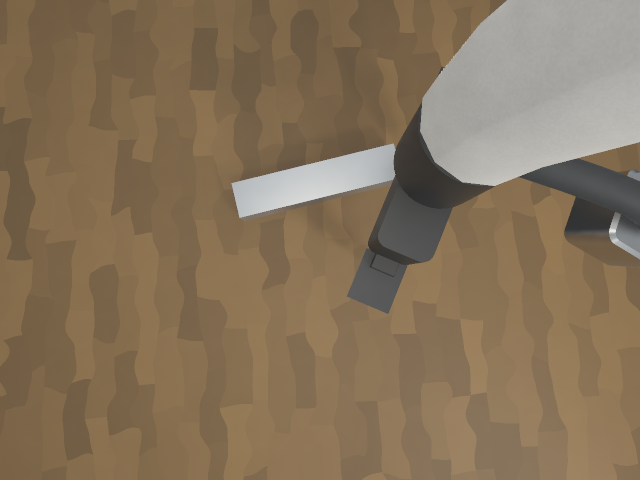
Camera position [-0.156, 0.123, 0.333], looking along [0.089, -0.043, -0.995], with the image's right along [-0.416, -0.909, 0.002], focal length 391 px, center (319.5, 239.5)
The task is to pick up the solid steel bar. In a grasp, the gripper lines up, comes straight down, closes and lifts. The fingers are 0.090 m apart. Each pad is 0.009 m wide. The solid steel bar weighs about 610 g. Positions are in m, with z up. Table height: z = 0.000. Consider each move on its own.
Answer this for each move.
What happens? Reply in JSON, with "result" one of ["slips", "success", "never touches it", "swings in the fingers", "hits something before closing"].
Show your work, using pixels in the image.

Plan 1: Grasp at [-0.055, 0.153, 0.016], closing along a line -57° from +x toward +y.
Open fingertips: [205, 226] and [265, 136]
Their height above the table: 0.016 m
Way in: clear.
The fingers overlap it by 0.003 m from their tips.
They meet a corner or a slope.
That's too steep for friction to hold.
Answer: {"result": "slips"}

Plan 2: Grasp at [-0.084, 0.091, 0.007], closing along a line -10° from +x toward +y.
Open fingertips: [305, 135] and [332, 235]
Their height above the table: 0.007 m
Way in: clear.
The fingers overlap it by 0.012 m from their tips.
Width at the pads: 0.029 m
Once gripped, the pads press on it head-on.
Weight: about 610 g
Center of mass: [317, 183], 0.001 m horizontally from the middle of where it's gripped
The pads can hold that.
Answer: {"result": "success"}

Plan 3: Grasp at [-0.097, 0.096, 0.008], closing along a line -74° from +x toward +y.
Open fingertips: [278, 235] and [359, 166]
Their height above the table: 0.008 m
Way in: a finger hits the solid steel bar at [374, 159].
Answer: {"result": "hits something before closing"}

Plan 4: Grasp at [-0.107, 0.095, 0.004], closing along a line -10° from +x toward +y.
Open fingertips: [312, 162] and [338, 263]
Their height above the table: 0.004 m
Way in: clear.
The fingers overlap it by 0.015 m from their tips.
Width at the pads: 0.029 m
Once gripped, the pads press on it head-on.
Weight: about 610 g
Center of mass: [317, 183], 0.000 m horizontally from the middle of where it's gripped
The pads can hold that.
Answer: {"result": "success"}

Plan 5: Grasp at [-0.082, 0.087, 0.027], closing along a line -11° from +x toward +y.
Open fingertips: [308, 122] and [334, 229]
Their height above the table: 0.027 m
Way in: clear.
Between the pads: nothing. They close 0.007 m short of it.
Answer: {"result": "never touches it"}
